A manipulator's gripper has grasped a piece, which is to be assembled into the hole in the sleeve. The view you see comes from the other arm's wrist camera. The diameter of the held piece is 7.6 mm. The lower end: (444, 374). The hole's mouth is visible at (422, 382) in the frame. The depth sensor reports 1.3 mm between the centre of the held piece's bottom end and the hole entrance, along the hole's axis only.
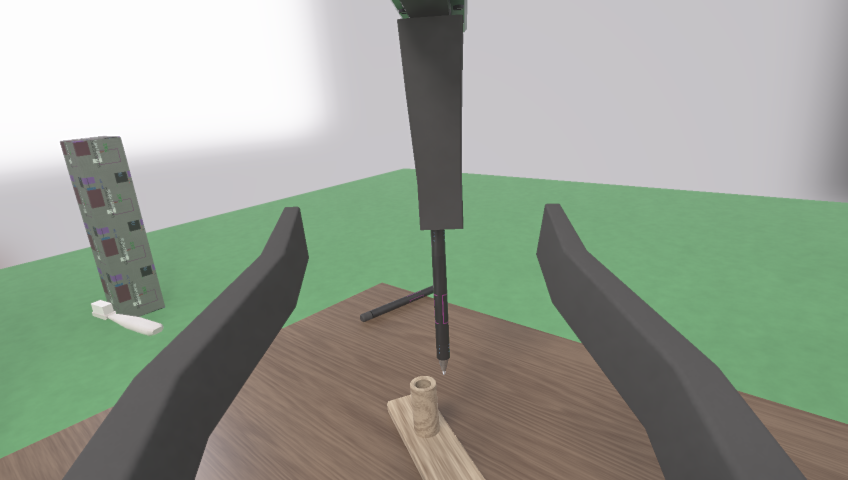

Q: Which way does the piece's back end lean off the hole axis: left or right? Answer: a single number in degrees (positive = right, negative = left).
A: 1
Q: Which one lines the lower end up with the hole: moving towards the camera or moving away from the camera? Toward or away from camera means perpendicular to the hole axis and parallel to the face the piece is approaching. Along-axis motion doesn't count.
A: towards
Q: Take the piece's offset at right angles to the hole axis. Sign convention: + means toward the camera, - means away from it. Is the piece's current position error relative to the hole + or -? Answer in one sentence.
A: The error is -.
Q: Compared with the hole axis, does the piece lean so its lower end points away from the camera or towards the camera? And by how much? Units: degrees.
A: towards, 4 deg
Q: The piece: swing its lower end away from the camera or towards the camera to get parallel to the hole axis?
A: away
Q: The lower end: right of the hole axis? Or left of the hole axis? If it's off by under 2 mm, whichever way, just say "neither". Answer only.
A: right
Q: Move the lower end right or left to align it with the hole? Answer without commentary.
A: left
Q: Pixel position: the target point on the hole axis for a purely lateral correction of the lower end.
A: (422, 380)
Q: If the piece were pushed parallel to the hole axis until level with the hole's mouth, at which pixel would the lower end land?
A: (444, 376)
